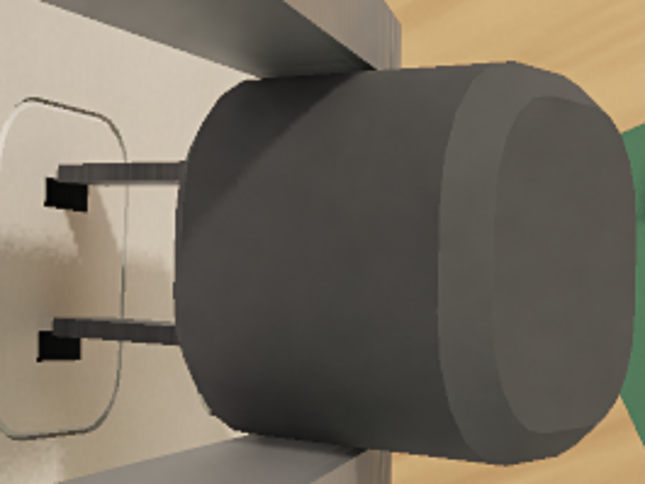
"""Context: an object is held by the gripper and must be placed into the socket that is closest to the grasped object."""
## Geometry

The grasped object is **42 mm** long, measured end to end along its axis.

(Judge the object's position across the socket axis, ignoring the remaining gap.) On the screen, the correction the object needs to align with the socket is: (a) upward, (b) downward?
(b) downward
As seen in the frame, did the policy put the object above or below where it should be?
Above
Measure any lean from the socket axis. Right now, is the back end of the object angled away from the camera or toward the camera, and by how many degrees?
Toward the camera, 11 degrees
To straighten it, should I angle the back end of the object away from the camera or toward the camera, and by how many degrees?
Away from the camera, 11 degrees
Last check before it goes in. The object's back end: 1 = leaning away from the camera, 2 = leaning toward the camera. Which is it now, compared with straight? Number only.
2
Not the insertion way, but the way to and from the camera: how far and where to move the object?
1.0 mm closer to the camera
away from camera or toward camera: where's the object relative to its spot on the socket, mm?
away from camera, 1.0 mm
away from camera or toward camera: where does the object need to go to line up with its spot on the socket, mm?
toward camera, 1.0 mm
